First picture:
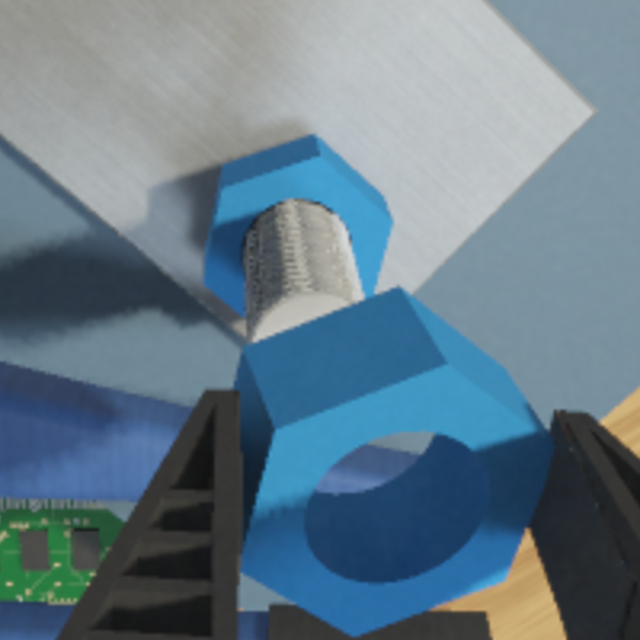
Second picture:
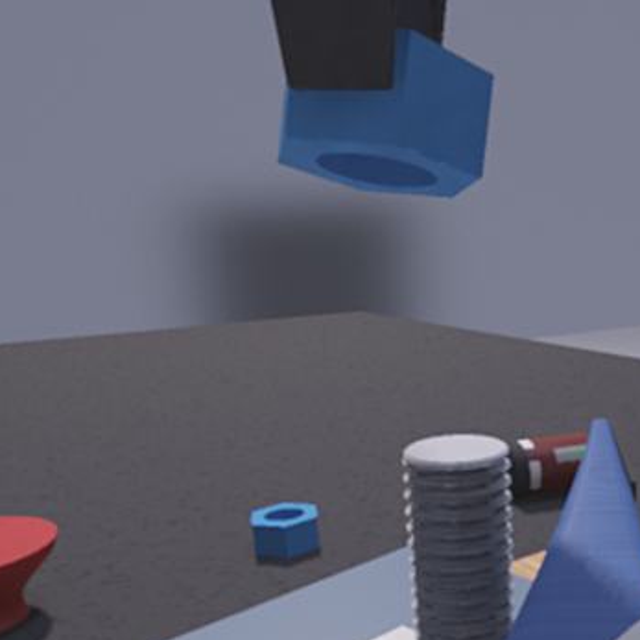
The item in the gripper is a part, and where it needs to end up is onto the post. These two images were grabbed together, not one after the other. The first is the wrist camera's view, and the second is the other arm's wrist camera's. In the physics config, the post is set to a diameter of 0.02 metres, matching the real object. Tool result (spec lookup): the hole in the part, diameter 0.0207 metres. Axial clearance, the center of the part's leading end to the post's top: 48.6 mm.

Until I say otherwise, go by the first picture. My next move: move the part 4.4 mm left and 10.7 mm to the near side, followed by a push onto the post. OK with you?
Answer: No. That move goes the wrong way. Tilt the part's back end 9.3 degrees left and 10.4 degrees to the near side, pivoting on its leading end. Shift the part 4.4 mm left and 10.7 mm to the far side. Then push it straight on.
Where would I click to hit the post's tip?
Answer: [310, 352]
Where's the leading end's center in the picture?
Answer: [355, 423]
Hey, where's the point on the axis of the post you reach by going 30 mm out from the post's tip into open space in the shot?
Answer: [322, 439]
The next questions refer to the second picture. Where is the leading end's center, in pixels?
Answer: [377, 171]
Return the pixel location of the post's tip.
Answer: [456, 447]
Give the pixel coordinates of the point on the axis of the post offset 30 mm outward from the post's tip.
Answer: [448, 281]
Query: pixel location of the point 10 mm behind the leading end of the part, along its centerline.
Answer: [383, 111]
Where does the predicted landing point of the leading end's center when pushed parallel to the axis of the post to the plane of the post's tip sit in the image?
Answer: [396, 446]
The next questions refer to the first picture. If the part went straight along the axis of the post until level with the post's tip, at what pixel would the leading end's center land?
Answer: [328, 282]
